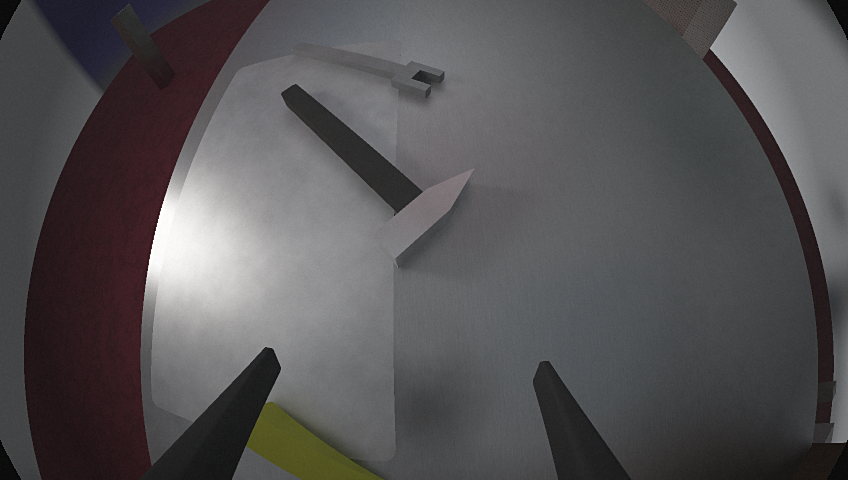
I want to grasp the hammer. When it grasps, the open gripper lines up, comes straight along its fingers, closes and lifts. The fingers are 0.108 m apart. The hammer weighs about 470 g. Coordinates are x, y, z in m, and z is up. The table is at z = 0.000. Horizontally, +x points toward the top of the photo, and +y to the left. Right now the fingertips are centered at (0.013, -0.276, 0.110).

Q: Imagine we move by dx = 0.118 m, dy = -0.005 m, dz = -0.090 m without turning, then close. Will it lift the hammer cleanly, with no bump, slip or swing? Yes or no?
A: No

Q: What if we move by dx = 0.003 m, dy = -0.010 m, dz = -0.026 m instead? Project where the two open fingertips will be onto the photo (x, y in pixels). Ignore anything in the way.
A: (318, 354) and (535, 360)

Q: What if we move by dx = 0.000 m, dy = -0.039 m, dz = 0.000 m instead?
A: (364, 367) and (614, 358)

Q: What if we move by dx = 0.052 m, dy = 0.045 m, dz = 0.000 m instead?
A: (217, 244) and (425, 251)

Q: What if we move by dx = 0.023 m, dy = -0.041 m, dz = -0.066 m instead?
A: (390, 323) and (556, 322)

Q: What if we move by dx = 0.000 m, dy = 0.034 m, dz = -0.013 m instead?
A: (233, 348) and (449, 374)

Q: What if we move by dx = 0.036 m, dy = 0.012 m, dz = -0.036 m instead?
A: (294, 292) and (488, 300)

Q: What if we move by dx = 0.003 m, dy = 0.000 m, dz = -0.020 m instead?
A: (296, 351) and (521, 361)

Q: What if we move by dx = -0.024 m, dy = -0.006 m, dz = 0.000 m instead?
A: (289, 414) and (550, 424)
